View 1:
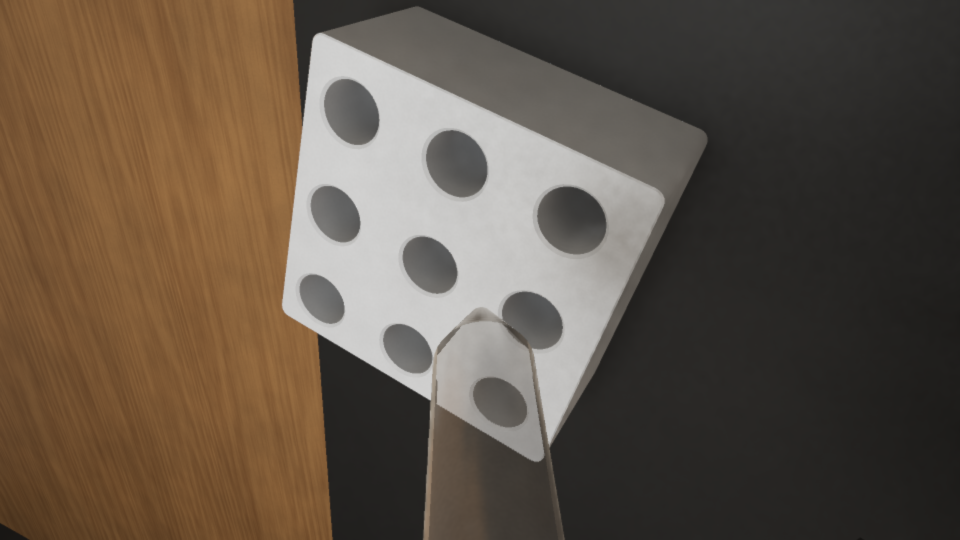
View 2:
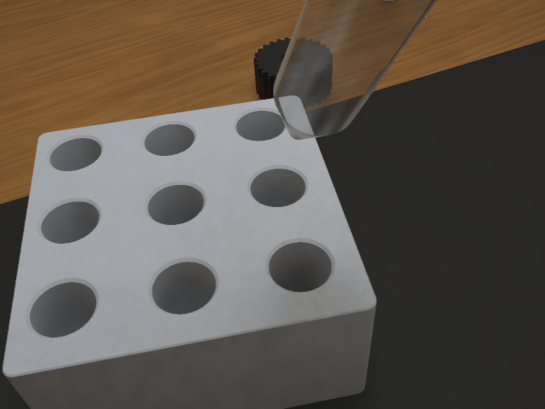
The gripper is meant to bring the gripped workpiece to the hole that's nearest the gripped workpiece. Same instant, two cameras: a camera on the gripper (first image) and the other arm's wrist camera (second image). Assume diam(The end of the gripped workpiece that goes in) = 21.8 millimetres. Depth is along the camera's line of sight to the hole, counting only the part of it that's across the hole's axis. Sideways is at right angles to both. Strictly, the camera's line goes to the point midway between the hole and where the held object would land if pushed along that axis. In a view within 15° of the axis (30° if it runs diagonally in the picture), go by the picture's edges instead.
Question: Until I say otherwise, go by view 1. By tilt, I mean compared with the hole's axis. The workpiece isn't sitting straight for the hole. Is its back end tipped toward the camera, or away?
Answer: Toward
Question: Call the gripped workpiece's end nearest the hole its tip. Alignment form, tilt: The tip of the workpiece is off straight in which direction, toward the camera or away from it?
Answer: The tip is off straight by 19° away from the camera.
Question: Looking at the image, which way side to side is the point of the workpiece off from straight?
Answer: Left
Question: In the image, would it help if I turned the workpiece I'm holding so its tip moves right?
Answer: Yes
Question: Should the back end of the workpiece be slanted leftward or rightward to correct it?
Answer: It should be slanted leftward.
